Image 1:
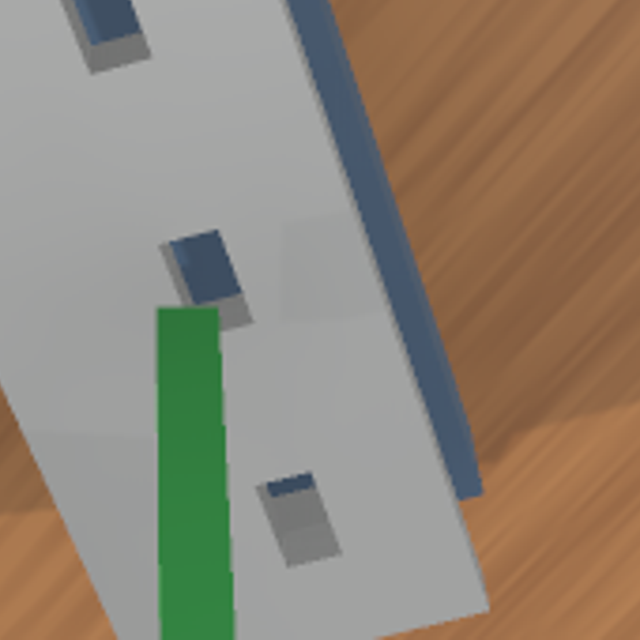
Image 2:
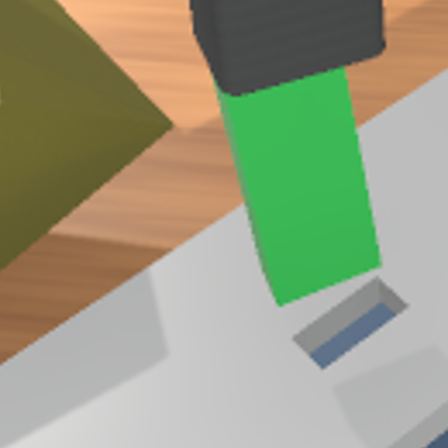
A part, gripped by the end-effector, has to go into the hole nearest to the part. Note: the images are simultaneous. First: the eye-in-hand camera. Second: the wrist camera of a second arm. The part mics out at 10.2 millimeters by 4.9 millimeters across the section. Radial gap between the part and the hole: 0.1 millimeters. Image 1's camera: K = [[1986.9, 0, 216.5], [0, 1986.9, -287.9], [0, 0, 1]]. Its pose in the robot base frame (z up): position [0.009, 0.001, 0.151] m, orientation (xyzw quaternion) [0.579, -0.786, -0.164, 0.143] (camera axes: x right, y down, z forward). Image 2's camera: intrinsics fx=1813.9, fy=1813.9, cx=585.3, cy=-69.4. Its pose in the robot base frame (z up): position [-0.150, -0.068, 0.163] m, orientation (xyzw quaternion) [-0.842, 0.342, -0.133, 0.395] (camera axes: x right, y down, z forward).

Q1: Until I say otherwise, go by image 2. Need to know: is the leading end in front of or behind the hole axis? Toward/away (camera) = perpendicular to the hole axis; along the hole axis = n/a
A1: Behind
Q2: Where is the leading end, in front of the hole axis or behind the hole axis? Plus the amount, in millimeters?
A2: 2 mm behind
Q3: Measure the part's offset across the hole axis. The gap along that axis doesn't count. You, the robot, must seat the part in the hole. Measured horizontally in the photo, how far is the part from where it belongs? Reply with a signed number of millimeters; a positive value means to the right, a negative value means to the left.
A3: -2 mm
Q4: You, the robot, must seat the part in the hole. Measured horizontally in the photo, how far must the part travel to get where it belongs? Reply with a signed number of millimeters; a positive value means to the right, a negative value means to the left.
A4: +2 mm
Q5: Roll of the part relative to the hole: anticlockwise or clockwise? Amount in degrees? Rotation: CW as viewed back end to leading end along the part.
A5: 17° clockwise
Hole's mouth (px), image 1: (206, 284)
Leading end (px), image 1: (187, 356)
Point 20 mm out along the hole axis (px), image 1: (215, 471)
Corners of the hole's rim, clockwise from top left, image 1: (158, 244), (218, 228), (254, 323), (195, 338)
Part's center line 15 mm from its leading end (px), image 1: (191, 504)
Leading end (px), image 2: (321, 268)
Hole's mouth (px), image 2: (350, 322)
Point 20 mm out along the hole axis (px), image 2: (320, 182)
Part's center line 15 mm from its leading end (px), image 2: (297, 159)
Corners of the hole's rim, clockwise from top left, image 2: (290, 338), (376, 276), (409, 306), (322, 370)
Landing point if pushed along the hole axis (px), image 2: (332, 313)
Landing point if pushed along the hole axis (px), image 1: (185, 296)
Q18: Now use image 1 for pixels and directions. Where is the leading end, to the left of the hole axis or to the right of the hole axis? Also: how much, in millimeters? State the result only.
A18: 2 mm left
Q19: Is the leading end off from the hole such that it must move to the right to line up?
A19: Yes
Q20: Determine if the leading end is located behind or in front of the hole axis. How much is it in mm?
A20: 1 mm behind
